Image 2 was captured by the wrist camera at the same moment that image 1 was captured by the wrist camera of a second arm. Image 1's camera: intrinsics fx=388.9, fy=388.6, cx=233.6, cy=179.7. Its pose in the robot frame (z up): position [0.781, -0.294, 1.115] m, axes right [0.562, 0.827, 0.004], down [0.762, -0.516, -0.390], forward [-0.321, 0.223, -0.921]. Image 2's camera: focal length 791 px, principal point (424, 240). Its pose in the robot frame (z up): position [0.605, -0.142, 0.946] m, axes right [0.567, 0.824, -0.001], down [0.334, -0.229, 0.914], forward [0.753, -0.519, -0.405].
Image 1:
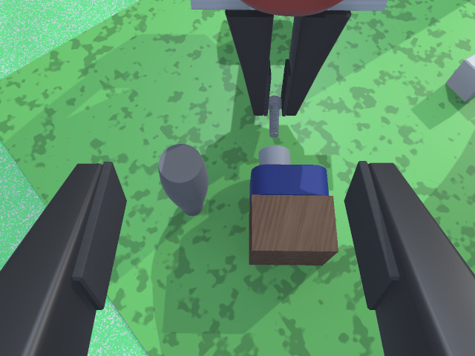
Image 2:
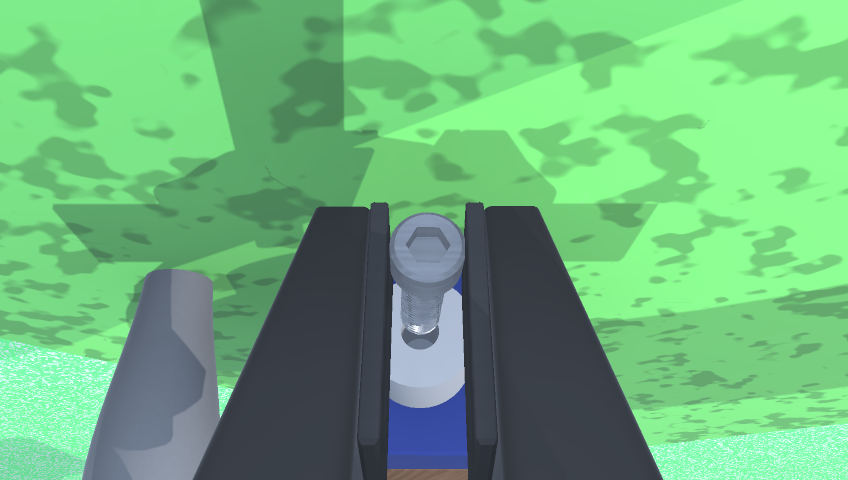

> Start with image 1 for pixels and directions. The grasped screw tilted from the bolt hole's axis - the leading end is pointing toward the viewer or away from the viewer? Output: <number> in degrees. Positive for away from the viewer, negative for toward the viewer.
-0.7
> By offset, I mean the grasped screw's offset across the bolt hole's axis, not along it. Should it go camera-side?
No.
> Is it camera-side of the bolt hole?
Yes.
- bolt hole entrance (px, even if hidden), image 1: (274, 152)
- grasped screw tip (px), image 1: (274, 135)
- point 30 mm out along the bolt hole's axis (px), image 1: (272, 110)
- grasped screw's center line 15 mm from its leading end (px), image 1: (274, 114)
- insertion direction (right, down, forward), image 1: [-0.01, 0.92, -0.39]
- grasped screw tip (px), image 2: (420, 316)
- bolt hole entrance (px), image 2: (420, 331)
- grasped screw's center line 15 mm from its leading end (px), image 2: (424, 279)
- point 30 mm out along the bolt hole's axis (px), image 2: (419, 261)
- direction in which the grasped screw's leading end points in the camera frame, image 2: [-0.04, 0.41, 0.91]
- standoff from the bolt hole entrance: 11 mm
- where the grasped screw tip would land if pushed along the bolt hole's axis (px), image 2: (420, 338)
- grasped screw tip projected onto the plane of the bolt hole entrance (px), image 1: (274, 152)
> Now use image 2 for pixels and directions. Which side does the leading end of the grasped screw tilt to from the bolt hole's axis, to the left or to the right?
left
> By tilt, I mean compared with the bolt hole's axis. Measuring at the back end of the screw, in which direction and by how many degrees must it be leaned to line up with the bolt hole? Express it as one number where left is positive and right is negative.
+2.2°
